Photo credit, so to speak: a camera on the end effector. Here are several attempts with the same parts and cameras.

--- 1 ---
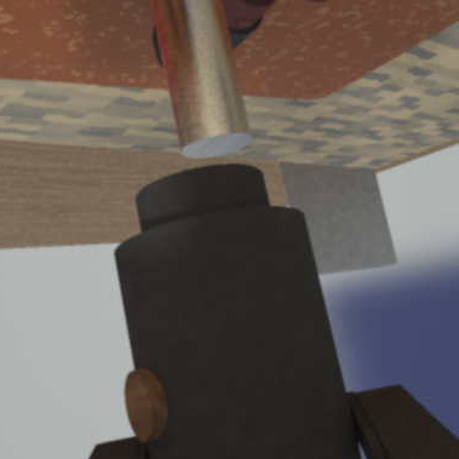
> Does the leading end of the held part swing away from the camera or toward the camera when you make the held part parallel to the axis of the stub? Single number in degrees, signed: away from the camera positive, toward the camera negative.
-3
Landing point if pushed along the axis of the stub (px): (191, 151)

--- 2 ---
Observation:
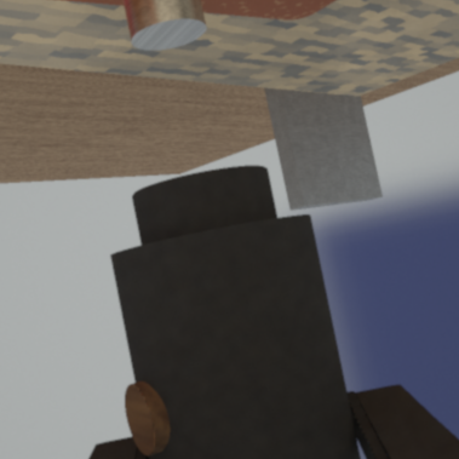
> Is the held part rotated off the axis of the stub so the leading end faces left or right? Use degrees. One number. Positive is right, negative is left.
0
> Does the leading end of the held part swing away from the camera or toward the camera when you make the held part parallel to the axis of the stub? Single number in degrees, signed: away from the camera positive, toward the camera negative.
0
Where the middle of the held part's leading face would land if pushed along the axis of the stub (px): (169, 35)

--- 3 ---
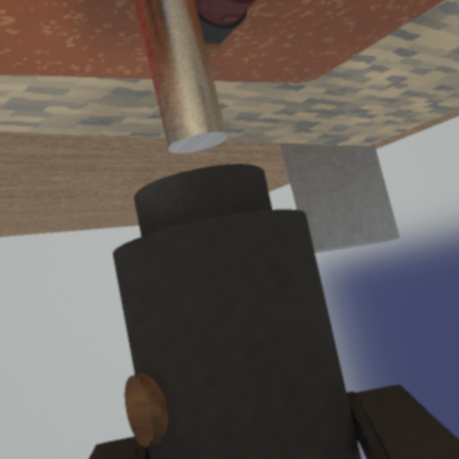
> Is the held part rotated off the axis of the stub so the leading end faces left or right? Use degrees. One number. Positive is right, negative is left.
2
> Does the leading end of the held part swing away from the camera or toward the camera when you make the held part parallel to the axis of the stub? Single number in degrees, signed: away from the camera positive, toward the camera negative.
-2
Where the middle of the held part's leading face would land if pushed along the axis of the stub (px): (180, 109)

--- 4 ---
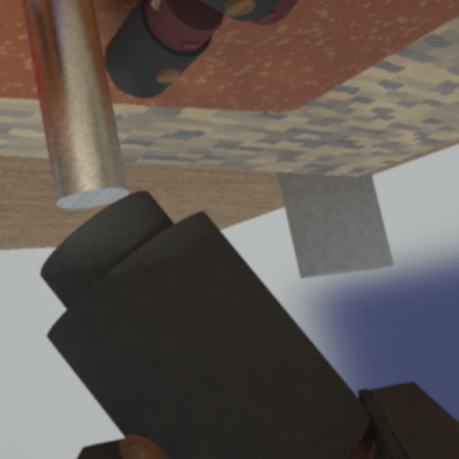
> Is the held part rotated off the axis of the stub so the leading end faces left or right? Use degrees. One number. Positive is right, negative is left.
-28
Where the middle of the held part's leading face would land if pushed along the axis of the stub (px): (88, 193)

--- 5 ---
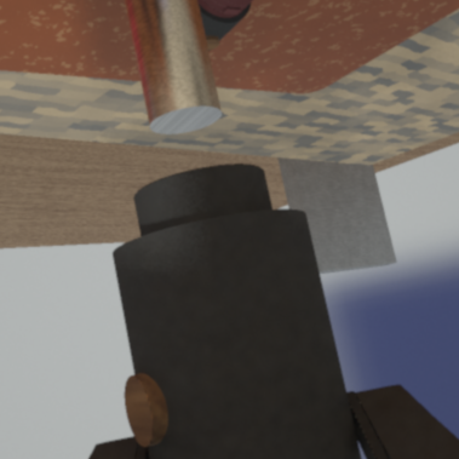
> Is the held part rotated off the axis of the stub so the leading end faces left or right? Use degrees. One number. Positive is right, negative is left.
0
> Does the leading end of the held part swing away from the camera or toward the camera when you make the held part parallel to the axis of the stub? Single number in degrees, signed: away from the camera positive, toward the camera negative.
0
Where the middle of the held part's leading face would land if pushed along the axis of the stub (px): (185, 120)
